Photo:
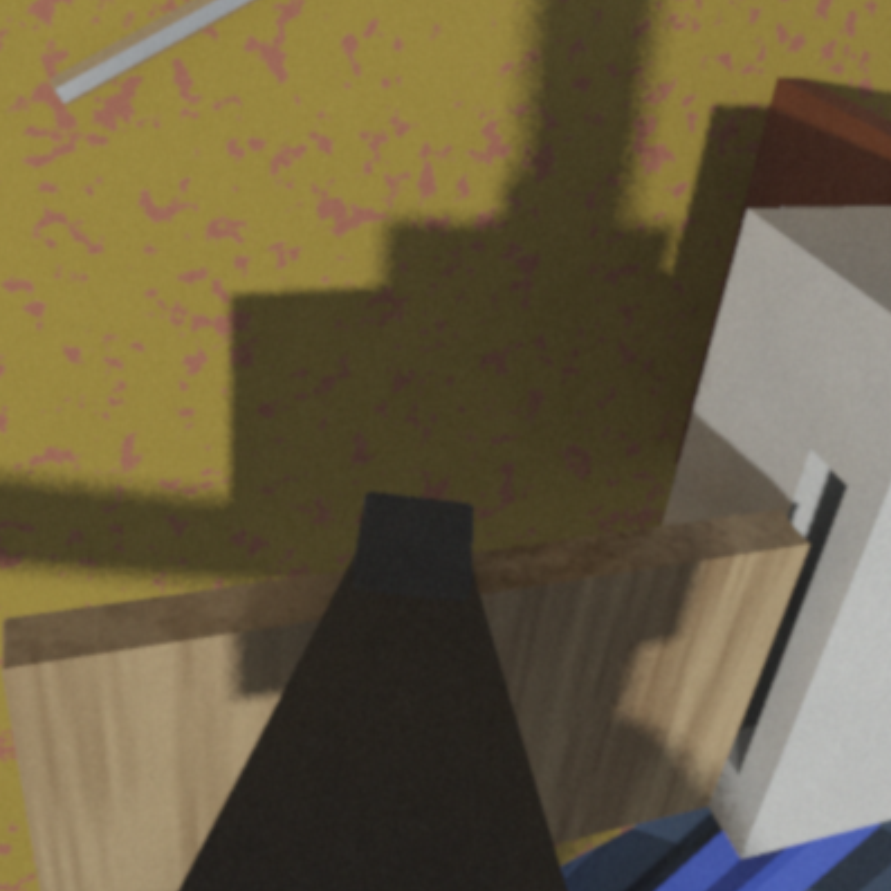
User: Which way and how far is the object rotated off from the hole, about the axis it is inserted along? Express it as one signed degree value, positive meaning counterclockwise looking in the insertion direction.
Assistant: -2°

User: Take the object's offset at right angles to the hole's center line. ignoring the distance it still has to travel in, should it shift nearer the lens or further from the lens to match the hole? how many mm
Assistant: nearer the lens, 4 mm

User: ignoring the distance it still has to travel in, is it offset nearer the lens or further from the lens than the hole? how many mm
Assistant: further from the lens, 4 mm

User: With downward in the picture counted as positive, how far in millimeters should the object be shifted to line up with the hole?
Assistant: -4 mm

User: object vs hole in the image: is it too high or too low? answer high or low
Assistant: low

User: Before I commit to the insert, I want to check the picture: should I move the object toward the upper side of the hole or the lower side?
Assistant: Move it toward the upper side in the picture.
